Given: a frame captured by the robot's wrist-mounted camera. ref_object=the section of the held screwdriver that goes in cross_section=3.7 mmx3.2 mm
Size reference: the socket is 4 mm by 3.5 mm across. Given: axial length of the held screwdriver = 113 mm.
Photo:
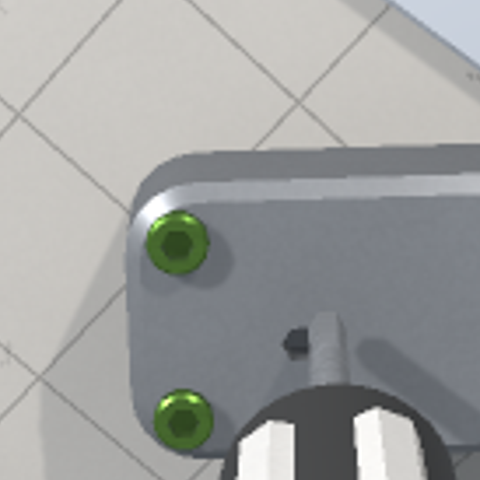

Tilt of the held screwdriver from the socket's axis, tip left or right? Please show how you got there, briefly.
Tip at (327, 326)
30 mm back along its center line: (333, 438)
If it were straight, that would be at (348, 438)
The difference has a component of 14.3 px left
At about 11.75 px/mm, that's 14.3 / 11.75 = 1.2 mm
Its back end leans asin(1.2 / 30) = 2° that way, so its tip points right
Answer: right

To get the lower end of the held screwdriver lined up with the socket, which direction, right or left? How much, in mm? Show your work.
Tip at (327, 326), socket at (300, 344)
Gap along the axis ≈ 3.0 mm
Pushed straight in, it lands at (325, 317)
Its miss has a component of 28.6 px right
Scale that way ≈ 9.84 px/mm
Offset = 28.6 / 9.84 = 2.9 mm
Answer: left, 2.9 mm

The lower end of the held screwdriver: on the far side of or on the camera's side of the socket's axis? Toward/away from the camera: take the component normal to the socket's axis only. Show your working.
Tip at (327, 326), socket at (300, 344)
Gap along the axis ≈ 3.0 mm
Pushed straight in, it lands at (325, 317)
Its miss has a component of 22.4 px towards the camera
Scale that way ≈ 9.29 px/mm
Offset = 22.4 / 9.29 = 2.4 mm
Answer: camera's side

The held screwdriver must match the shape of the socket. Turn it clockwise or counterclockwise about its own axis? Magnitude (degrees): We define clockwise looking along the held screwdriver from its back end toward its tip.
counterclockwise, 1°

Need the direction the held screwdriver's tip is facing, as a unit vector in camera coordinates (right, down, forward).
[0.06, -0.39, 0.92]

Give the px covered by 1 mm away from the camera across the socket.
9.2

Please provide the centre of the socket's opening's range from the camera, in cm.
19.3 cm

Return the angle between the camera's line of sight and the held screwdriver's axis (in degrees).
19°
